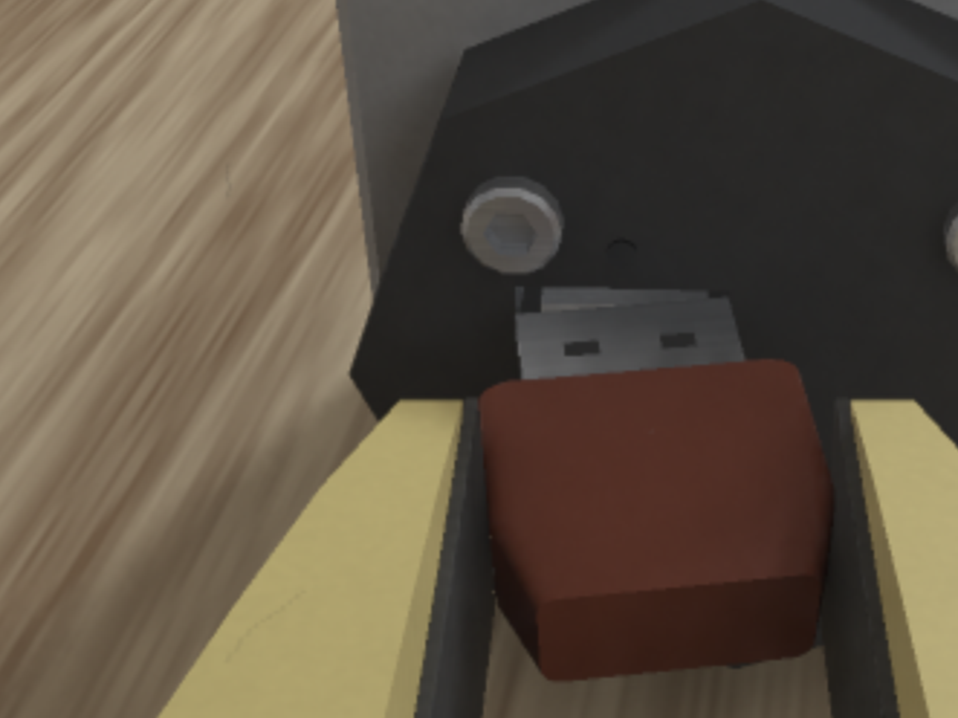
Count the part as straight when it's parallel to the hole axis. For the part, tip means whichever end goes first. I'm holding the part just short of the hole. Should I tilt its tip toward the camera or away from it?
Away from the camera.
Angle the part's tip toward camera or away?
away
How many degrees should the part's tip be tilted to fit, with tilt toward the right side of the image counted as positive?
10.5°
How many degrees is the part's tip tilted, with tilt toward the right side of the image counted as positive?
-10.5°
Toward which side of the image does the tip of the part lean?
Left
